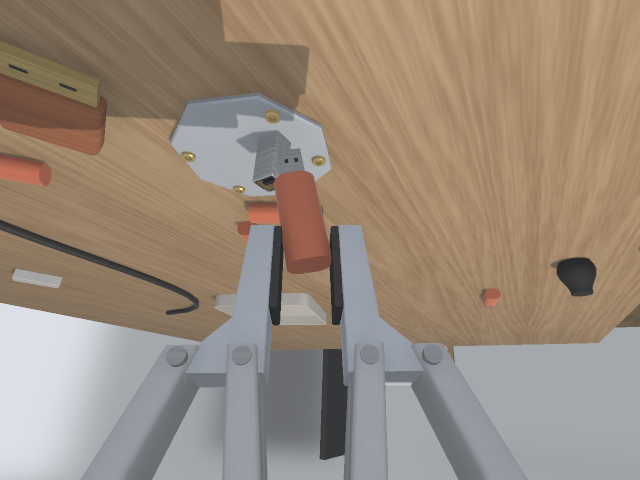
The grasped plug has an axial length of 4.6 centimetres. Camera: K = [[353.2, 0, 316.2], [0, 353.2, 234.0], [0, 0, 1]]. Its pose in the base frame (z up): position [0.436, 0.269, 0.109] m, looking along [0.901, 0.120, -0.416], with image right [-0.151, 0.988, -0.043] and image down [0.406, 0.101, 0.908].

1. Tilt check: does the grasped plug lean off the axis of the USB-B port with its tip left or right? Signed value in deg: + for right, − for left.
-11.5

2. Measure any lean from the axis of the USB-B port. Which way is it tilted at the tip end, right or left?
left

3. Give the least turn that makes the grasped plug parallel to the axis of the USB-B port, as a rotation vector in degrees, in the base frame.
[12, 8, 0]

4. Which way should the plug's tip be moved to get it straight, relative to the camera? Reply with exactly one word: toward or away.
toward

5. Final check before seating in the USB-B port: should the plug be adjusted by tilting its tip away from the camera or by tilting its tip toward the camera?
It should be adjusted by tilting its tip 7.7° toward the camera.

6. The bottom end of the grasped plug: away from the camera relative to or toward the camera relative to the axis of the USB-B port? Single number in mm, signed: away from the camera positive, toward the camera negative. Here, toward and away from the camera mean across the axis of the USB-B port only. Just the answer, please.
-23.3

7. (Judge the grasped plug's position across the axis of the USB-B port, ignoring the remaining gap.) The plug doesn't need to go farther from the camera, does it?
Yes, it does.

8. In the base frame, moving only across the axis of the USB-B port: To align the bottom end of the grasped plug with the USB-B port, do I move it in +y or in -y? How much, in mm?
-y, 6.7 mm

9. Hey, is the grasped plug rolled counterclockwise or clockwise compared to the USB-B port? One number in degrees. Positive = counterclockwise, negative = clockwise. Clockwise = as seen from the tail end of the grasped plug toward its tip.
-34.7

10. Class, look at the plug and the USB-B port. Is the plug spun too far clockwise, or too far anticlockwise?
clockwise

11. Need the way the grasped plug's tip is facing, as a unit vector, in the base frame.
[0.13, -0.20, -0.97]
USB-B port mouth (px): (269, 184)
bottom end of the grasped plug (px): (289, 155)
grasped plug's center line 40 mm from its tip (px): (306, 249)
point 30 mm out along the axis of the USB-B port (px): (262, 248)
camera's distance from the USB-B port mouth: 15.5 cm
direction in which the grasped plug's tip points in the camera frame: [-0.18, -0.85, 0.50]
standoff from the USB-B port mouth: 1.3 mm
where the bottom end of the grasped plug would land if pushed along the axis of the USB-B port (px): (289, 153)
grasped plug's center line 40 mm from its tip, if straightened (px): (280, 256)
